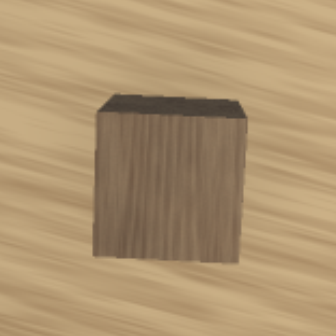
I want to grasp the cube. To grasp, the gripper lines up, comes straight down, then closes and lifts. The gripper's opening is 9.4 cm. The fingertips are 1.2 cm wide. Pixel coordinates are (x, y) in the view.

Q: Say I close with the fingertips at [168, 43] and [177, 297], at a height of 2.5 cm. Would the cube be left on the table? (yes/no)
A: no
